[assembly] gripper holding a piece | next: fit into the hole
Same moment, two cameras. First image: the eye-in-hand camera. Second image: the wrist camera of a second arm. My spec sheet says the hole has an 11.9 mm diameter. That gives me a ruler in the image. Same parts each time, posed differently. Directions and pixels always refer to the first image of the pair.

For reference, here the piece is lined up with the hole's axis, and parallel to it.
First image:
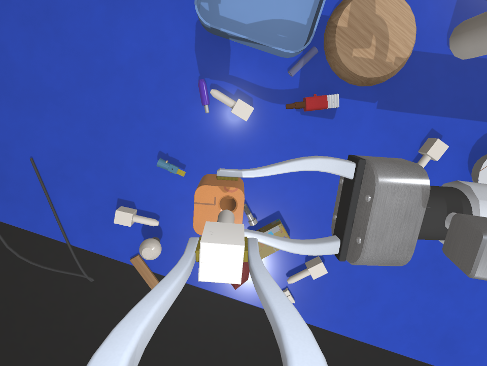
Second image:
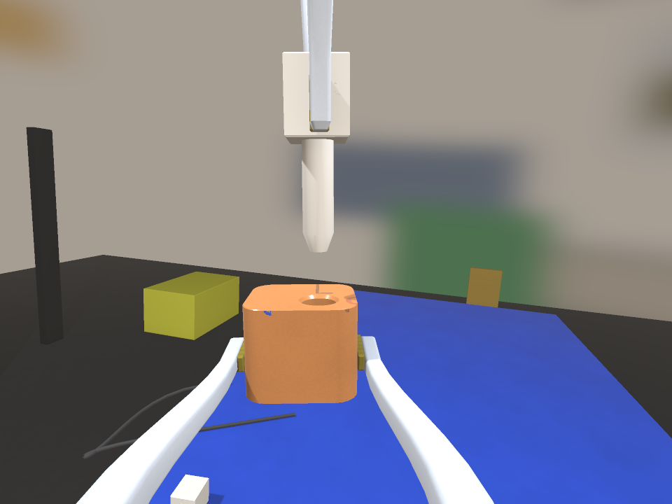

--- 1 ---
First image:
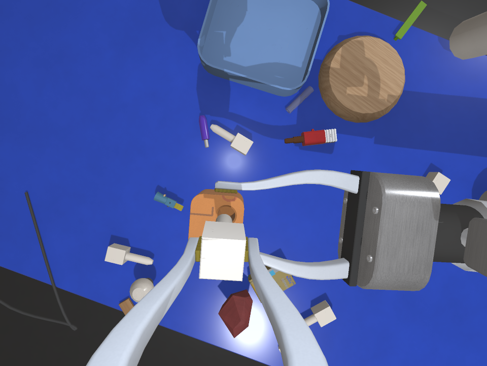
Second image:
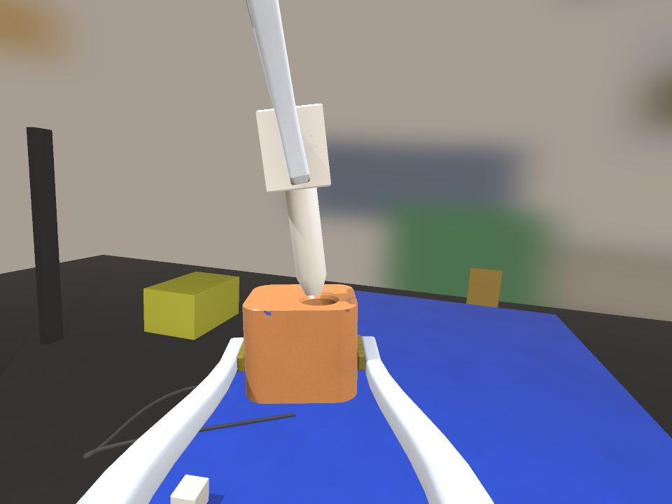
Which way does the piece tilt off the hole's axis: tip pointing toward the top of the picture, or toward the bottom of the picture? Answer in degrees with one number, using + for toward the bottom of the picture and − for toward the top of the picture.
-6
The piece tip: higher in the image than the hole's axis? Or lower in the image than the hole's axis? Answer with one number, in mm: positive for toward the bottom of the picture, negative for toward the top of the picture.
1.8
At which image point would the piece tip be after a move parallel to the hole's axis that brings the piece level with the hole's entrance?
(224, 218)

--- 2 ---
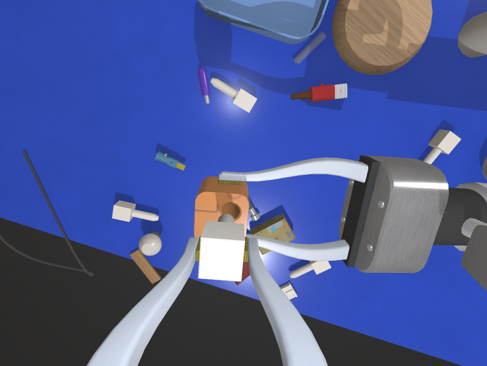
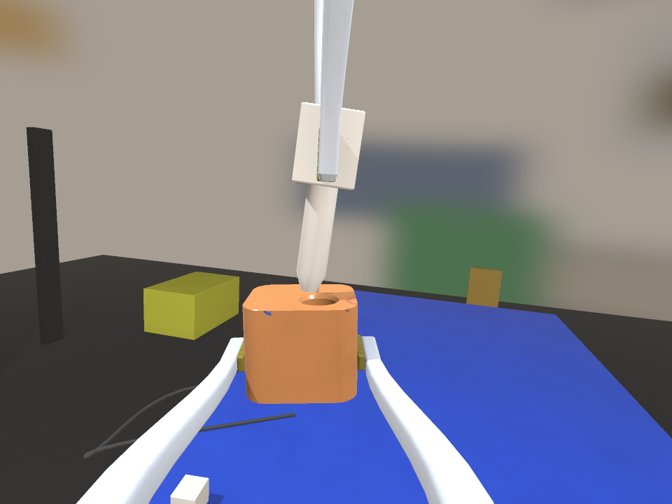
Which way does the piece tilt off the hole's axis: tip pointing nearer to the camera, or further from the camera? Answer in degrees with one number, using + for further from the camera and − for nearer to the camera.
8
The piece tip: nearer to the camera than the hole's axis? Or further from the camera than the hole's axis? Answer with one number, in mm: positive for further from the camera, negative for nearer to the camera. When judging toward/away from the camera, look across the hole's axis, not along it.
3.6
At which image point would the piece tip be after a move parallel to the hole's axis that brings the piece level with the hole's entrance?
(226, 216)

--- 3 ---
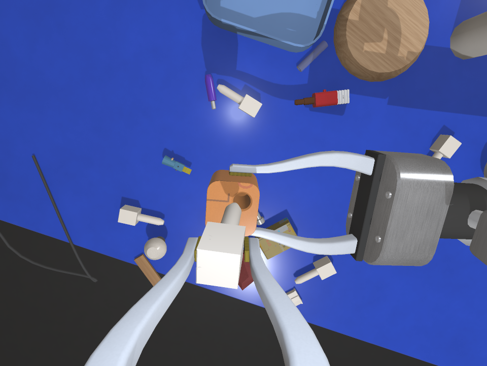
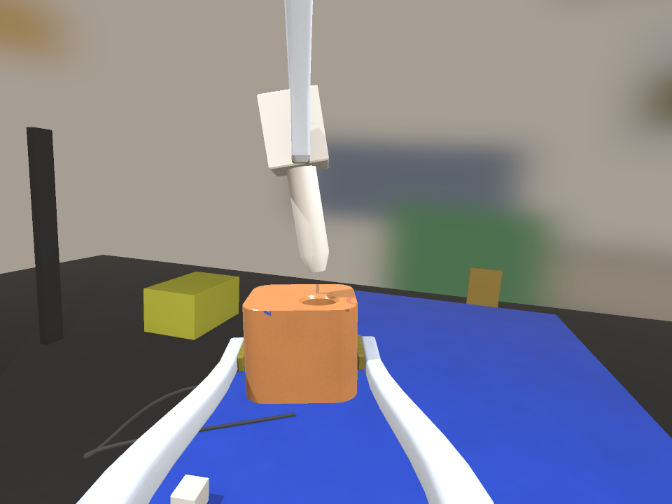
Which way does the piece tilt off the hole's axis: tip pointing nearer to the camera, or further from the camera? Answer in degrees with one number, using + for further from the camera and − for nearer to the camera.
-8
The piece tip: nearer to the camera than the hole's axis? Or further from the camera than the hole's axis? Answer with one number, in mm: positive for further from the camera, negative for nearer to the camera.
0.2
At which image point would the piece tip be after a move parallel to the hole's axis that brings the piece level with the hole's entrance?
(234, 201)

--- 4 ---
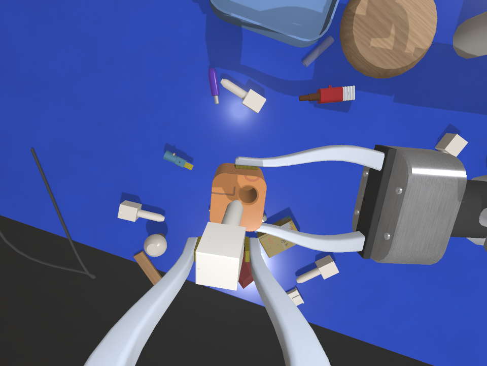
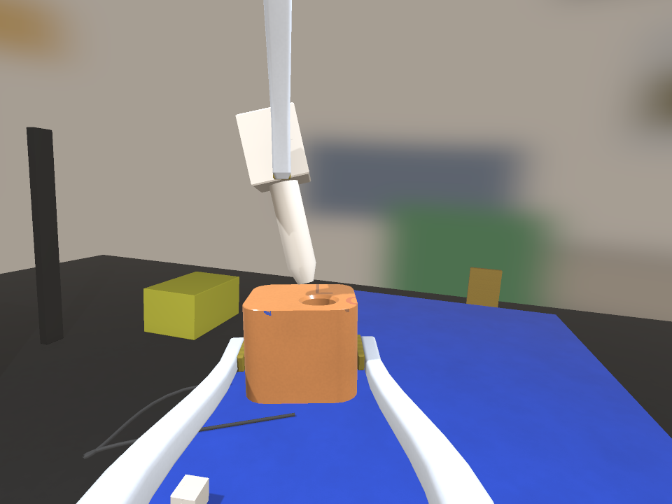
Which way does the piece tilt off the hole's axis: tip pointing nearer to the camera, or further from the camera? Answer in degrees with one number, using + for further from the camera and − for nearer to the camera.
-11
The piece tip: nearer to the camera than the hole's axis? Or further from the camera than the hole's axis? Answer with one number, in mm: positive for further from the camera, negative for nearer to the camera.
4.0
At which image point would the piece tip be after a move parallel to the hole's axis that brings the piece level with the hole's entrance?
(236, 201)

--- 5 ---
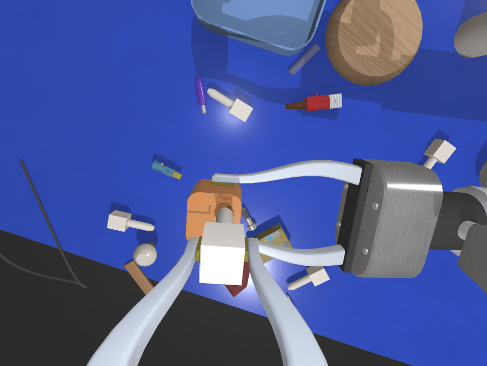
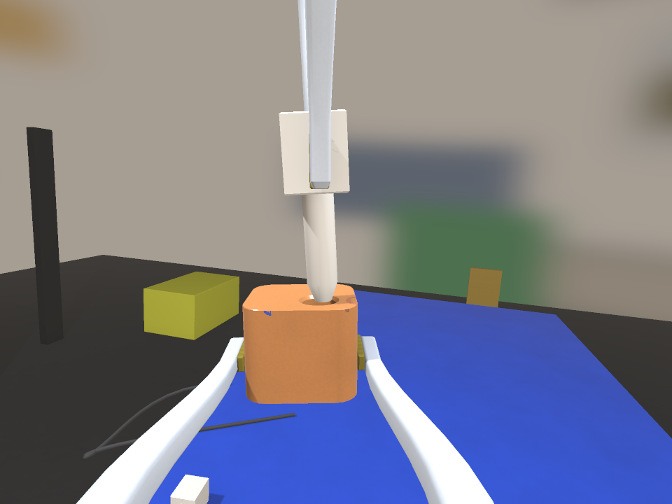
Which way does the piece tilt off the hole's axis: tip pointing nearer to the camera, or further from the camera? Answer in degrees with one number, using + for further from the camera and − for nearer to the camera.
-2
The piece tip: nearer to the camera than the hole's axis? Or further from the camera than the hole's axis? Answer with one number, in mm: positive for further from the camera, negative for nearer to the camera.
-1.6
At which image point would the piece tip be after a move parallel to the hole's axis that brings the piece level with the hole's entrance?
(225, 211)
